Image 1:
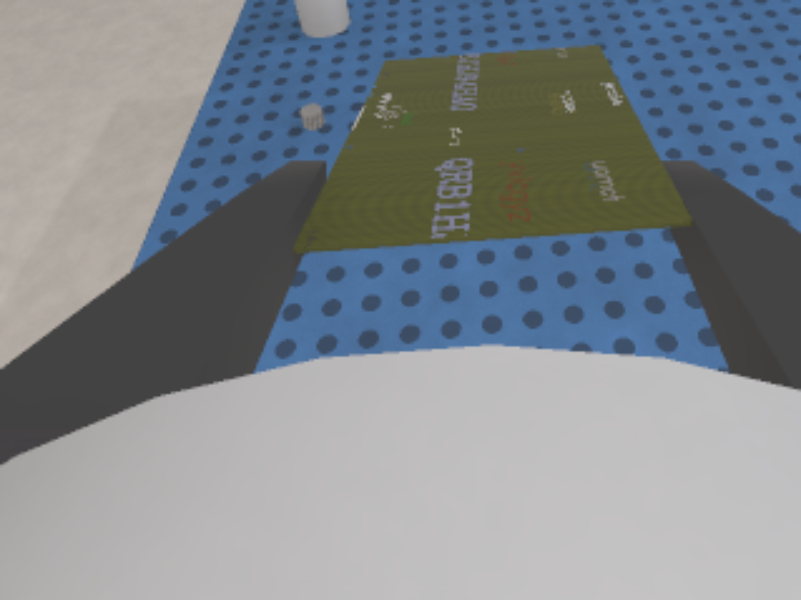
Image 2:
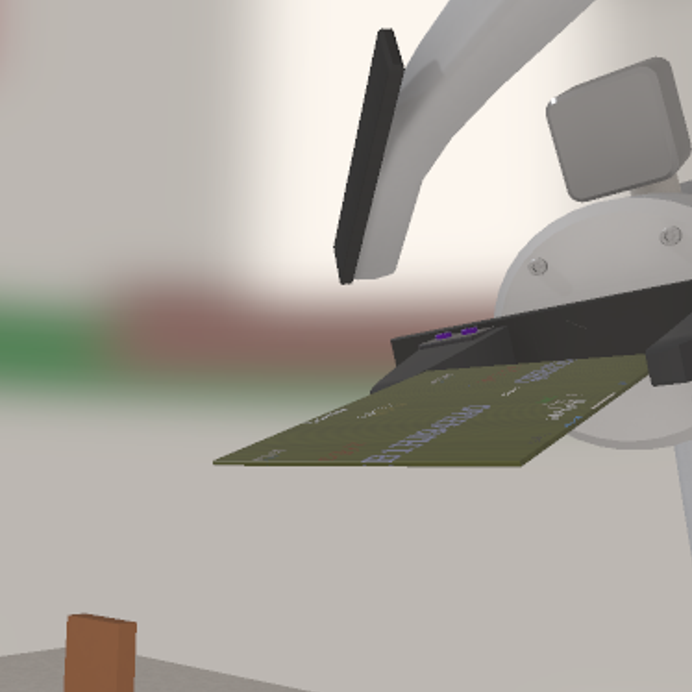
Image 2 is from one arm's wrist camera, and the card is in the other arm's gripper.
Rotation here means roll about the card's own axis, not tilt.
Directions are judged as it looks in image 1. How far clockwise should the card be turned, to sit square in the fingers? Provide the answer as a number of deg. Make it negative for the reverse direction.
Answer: 4.4
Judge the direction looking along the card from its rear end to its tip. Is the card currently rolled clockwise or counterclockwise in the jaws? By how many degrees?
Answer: 4.4° counterclockwise
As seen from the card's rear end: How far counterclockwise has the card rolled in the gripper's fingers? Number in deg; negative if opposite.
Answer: 4.4
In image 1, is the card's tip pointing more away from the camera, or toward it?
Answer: away
